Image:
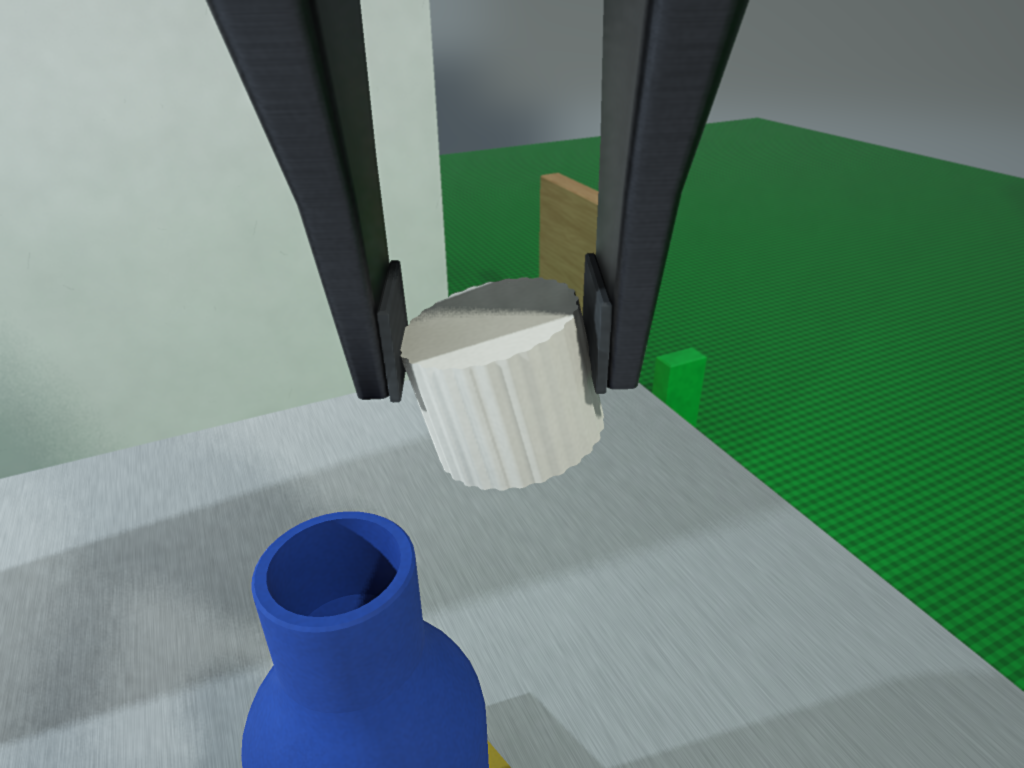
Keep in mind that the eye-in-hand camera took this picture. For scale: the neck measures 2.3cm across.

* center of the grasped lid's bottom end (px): [520, 433]
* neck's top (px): [334, 563]
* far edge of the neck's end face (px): [339, 512]
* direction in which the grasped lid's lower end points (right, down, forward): [0.24, 0.83, 0.51]
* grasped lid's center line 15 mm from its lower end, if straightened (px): [520, 355]
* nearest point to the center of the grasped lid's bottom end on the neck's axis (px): [328, 534]
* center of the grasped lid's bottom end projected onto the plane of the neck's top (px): [520, 459]
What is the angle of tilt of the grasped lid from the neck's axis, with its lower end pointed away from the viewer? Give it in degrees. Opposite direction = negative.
-2
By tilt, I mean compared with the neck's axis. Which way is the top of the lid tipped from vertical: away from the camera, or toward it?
away
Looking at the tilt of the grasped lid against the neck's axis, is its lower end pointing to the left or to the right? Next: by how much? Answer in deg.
13° right
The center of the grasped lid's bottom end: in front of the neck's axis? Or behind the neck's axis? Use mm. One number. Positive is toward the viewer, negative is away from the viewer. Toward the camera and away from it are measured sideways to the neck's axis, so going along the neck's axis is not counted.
-19
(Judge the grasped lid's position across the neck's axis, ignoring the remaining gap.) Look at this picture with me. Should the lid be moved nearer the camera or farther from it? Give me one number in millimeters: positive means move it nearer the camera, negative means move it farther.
+19 mm
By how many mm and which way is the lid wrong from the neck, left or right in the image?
30 mm right
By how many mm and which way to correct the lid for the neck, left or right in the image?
30 mm left
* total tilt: 13°
